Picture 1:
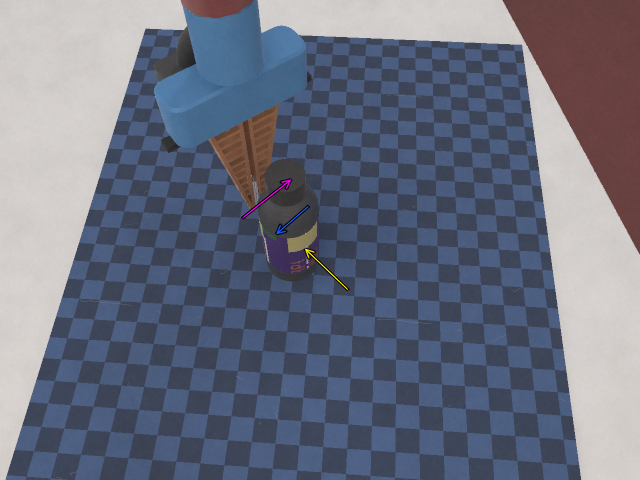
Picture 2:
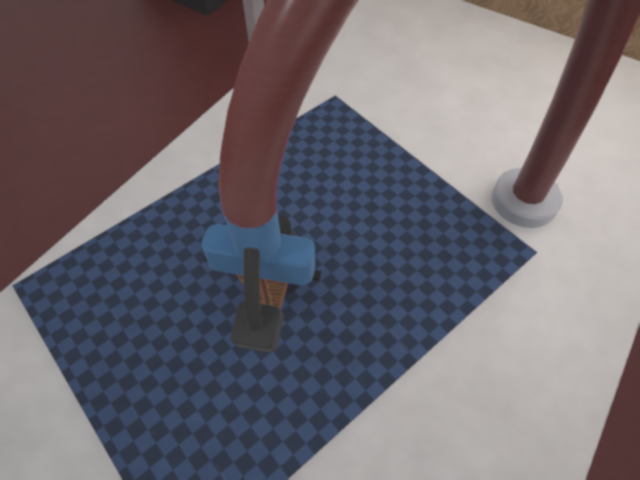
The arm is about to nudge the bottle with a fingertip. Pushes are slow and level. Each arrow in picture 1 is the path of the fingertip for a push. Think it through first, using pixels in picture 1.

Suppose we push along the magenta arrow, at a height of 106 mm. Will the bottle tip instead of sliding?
Center of mass: (289, 226)
Path: (243, 217) to (290, 180)
The push is 106 mm up, and the edge of the base is 22 mm past the center of mass.
Tipping takes table friction over about 0.2, and most tables have more.
Answer: Yes
